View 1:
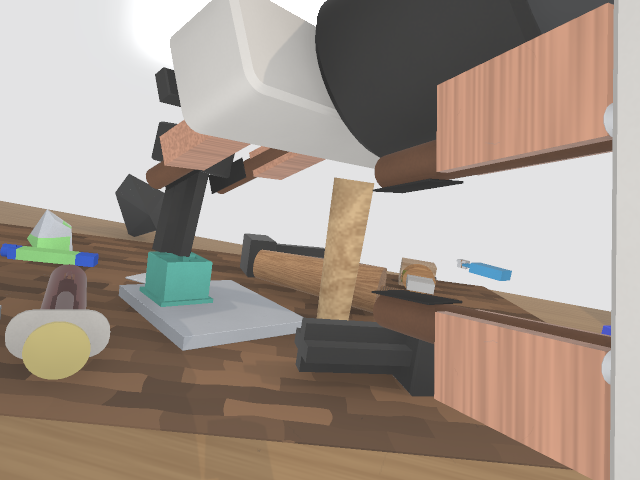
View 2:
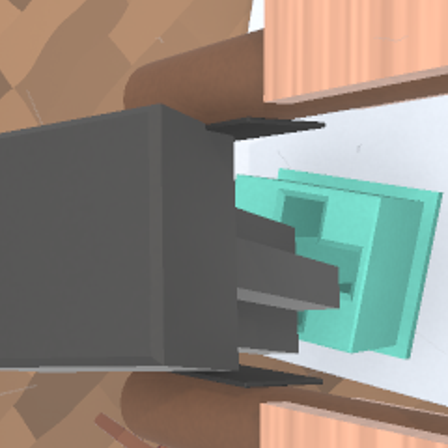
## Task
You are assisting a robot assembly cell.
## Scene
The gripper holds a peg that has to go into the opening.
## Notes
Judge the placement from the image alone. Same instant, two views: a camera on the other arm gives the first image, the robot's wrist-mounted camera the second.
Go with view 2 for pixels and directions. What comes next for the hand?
Tilt the peg's rear end 6° toward the bottom of the picture and 2° to the far side, pivoting on its tip. Turn it 16° clockwise, as seen from its rear end. Move the peg 5 mm toward the top of the picture and 1 mm to the near side. Then slide it straight in.

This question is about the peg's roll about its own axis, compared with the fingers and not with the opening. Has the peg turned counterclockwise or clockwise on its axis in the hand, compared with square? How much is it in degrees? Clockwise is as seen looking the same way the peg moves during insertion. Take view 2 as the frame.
counterclockwise, 5°
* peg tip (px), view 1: (171, 251)
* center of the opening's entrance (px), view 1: (180, 256)
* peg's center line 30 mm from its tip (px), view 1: (184, 196)
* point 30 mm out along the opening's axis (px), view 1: (186, 201)
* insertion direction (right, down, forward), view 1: [-0.15, 0.98, 0.14]
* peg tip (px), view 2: (277, 291)
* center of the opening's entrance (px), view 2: (290, 260)
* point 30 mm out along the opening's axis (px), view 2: (198, 261)
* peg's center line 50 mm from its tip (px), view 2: (115, 256)
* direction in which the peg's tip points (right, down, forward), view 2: [0.63, 0.12, 0.77]
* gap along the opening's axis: 3 mm
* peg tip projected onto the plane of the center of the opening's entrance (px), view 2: (284, 290)
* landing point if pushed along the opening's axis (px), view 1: (171, 256)

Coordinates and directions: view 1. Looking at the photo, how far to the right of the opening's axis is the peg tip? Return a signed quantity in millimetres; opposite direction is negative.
-5

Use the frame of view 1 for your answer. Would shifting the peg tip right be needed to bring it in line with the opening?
yes
